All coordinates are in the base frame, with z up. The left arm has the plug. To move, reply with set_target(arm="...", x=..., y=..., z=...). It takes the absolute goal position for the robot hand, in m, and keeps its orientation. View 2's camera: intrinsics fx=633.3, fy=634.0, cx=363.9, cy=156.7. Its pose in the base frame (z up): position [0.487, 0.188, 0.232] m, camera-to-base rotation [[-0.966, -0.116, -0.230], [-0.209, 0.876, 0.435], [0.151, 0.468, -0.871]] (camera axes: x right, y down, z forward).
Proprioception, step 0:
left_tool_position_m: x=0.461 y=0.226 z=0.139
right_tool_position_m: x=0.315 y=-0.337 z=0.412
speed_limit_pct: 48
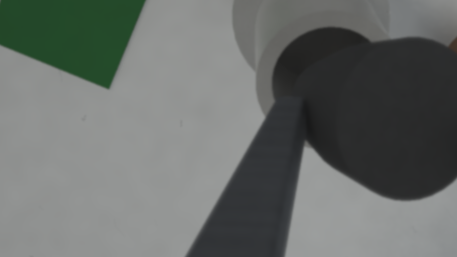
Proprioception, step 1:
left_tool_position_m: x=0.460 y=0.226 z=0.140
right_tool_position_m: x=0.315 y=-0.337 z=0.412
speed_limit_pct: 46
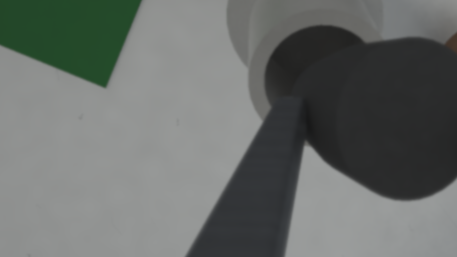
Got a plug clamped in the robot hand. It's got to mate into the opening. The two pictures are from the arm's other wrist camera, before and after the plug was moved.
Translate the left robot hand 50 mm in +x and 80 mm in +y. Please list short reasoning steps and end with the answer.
Now at x=0.460 y=0.226 z=0.140
Move by x=0.050 y=0.080 z=0.000
x: 0.460 + 0.050 = 0.510
y: 0.226 + 0.080 = 0.306
z: 0.140 + 0.000 = 0.140
So: set_target(arm="left", x=0.510, y=0.306, z=0.140)
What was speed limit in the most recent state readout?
46%
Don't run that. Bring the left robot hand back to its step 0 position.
set_target(arm="left", x=0.461, y=0.226, z=0.139)
